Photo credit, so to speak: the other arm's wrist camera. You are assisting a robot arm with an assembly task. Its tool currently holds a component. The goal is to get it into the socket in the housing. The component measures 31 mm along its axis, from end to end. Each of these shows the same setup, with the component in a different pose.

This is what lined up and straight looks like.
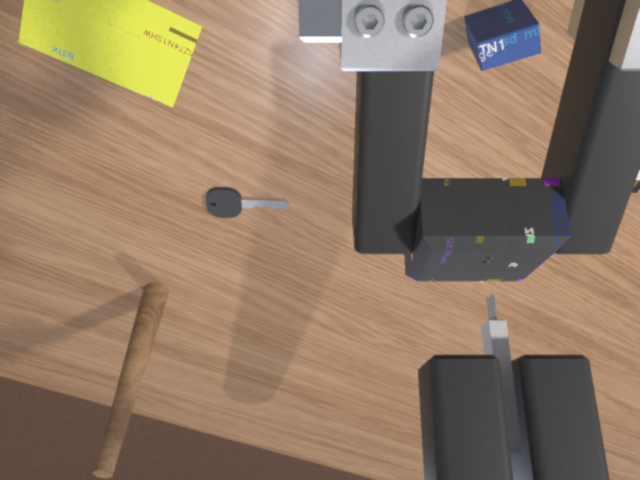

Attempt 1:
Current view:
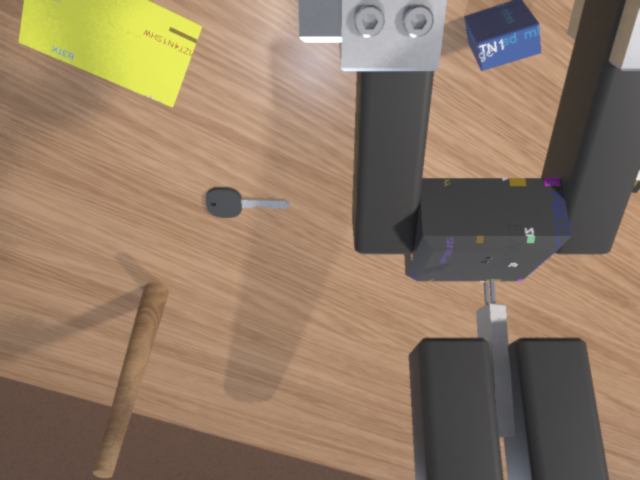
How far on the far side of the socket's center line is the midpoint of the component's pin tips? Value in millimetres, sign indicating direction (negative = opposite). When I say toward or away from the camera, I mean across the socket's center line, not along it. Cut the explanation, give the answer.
-1.2
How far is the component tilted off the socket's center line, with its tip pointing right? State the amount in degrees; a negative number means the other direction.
2.5
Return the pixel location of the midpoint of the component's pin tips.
[488, 281]
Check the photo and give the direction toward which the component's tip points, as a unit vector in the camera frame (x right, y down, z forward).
[0.05, -0.93, 0.36]

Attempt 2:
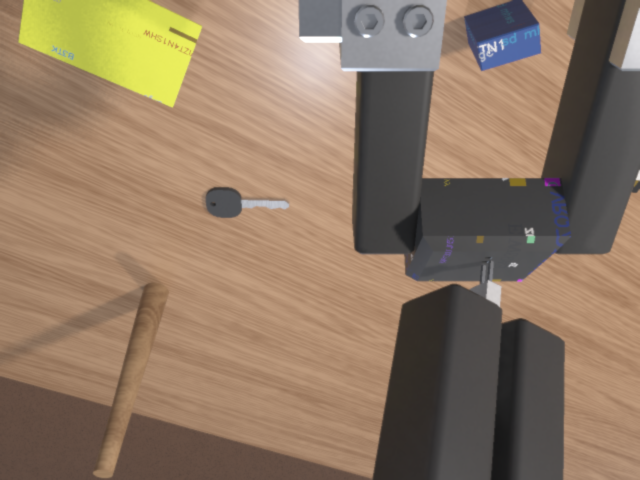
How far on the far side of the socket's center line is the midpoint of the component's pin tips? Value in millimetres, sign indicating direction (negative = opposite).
1.5
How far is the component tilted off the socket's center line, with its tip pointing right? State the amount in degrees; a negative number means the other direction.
9.5
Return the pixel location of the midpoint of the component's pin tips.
[487, 263]
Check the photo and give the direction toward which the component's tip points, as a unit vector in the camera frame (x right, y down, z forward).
[0.22, -0.85, 0.48]

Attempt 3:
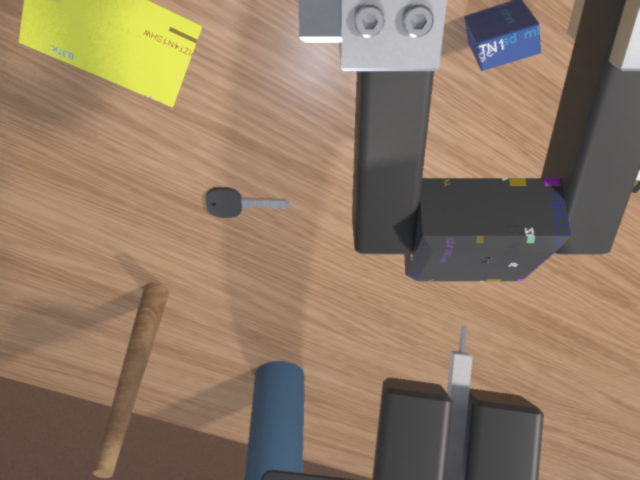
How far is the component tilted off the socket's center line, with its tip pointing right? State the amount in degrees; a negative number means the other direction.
11.0
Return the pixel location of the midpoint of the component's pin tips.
[464, 325]
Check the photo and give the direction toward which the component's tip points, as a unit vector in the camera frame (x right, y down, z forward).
[0.12, -0.99, 0.09]

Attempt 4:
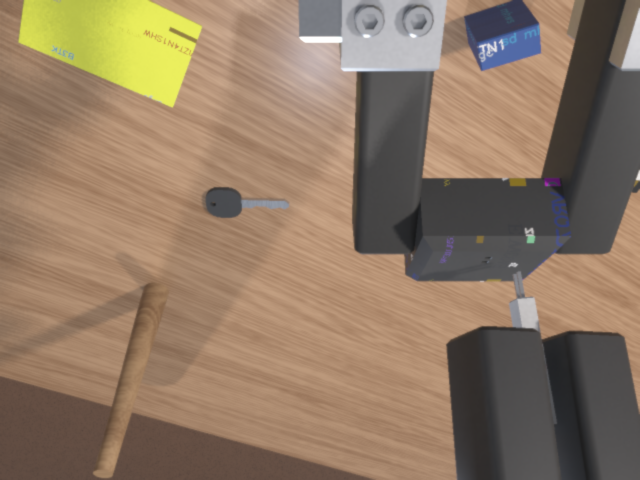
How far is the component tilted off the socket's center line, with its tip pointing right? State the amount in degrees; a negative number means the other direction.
-2.5
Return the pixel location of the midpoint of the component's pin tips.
[516, 273]
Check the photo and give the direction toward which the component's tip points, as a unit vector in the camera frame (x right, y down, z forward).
[-0.08, -0.97, 0.24]

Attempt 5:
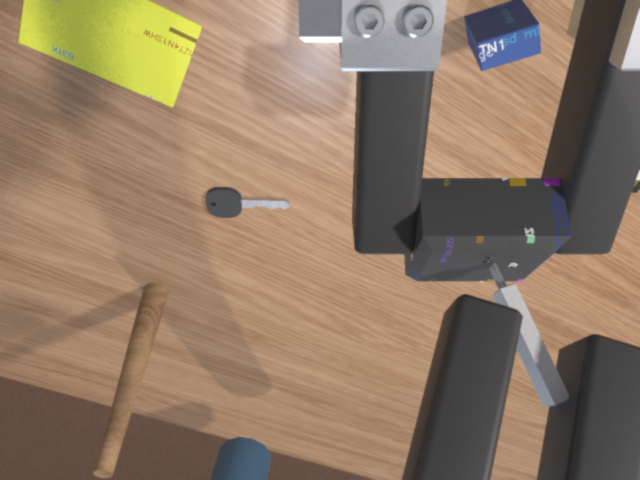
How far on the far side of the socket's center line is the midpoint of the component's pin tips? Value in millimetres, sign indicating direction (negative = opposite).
3.3
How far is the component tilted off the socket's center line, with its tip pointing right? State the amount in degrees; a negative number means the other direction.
-17.7
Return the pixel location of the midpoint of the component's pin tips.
[492, 265]
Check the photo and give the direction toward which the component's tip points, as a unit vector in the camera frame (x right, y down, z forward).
[-0.32, -0.89, 0.33]

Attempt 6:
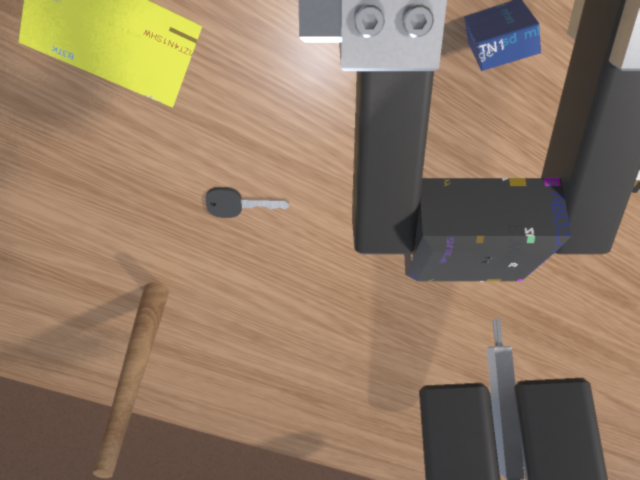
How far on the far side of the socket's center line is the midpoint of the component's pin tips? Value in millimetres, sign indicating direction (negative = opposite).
1.0
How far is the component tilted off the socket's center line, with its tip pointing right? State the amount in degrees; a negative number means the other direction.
1.1
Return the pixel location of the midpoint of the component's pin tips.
[496, 319]
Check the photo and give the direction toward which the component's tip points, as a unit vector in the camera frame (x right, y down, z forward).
[-0.03, -0.98, 0.20]

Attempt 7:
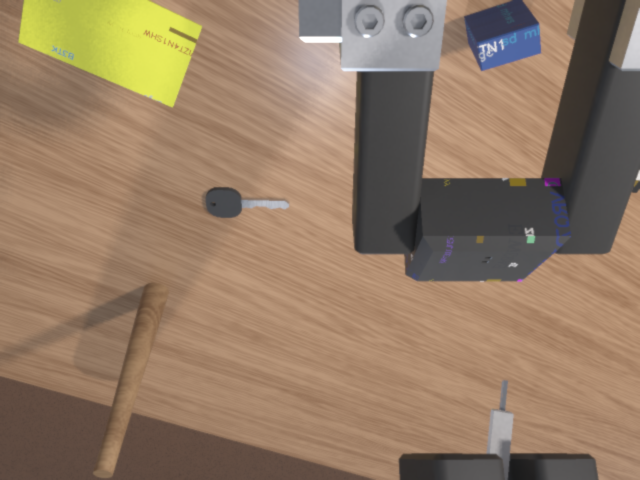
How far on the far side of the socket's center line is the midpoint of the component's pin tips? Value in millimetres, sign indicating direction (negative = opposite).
-3.3
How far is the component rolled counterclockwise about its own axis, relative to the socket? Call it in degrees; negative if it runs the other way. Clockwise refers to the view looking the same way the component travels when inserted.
10.7
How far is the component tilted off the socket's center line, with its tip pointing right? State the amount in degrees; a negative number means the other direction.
11.8
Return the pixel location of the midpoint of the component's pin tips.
[504, 380]
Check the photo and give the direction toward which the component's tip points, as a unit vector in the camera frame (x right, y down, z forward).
[0.17, -0.96, 0.21]
